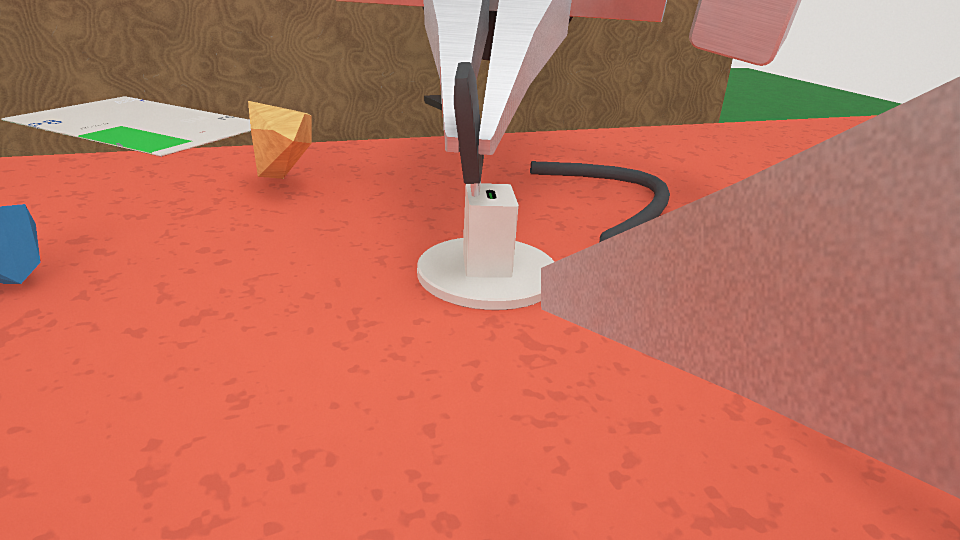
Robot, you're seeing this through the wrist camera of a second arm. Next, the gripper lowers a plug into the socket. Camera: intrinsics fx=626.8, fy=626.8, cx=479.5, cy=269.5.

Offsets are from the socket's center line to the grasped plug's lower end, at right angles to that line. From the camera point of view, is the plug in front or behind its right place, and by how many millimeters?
In front, 2.5 mm
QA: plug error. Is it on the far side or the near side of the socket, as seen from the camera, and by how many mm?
Near side, 2.5 mm
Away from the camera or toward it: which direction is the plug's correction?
Away from the camera.
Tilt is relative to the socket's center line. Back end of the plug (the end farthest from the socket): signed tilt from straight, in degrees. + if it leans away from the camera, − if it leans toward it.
-17.2°
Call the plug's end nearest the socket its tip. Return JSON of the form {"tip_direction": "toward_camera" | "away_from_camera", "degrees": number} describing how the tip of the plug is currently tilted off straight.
{"tip_direction": "away_from_camera", "degrees": 17.2}
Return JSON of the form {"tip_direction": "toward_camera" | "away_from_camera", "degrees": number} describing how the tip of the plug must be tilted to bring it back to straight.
{"tip_direction": "toward_camera", "degrees": 17.2}
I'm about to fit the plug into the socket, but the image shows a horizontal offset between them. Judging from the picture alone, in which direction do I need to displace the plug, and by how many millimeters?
Right, 4.8 mm.
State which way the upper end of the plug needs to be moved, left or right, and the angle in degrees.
Right, 7.6 degrees
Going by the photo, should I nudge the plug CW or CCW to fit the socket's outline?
Nudge it 9.4° CCW.
